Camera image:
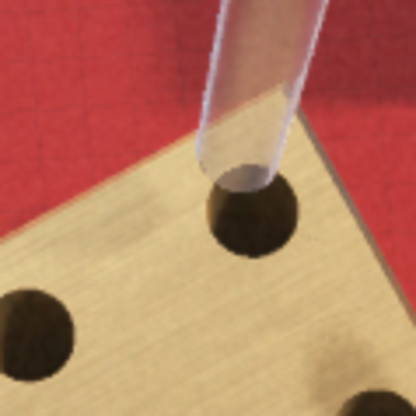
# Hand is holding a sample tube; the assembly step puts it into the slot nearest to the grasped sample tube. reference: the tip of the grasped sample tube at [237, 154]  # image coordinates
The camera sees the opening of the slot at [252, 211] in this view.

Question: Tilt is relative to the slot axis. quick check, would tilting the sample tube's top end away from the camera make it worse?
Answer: yes

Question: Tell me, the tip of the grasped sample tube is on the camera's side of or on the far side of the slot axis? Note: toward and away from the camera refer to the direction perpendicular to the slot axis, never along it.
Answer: Far side

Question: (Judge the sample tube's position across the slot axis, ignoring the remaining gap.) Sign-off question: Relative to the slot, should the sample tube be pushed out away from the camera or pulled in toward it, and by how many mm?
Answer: In toward the camera, 0.8 mm

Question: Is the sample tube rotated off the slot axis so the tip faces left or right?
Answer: Left

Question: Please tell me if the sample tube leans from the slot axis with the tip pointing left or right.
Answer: Left

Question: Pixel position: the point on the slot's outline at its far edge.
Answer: [248, 164]

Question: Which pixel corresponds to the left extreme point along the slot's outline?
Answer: [205, 214]

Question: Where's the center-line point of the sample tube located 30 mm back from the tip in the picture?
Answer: [269, 22]

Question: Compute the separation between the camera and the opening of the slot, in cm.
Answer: 23.6 cm

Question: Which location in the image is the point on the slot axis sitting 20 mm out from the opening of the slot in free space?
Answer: [247, 147]

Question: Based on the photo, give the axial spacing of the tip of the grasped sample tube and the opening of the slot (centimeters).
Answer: 1.63 cm

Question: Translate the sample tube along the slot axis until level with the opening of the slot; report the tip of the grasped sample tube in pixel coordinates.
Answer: [242, 205]

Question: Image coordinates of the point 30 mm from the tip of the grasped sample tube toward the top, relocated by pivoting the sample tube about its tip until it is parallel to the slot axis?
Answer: [226, 34]

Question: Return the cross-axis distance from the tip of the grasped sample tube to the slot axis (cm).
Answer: 0.15 cm
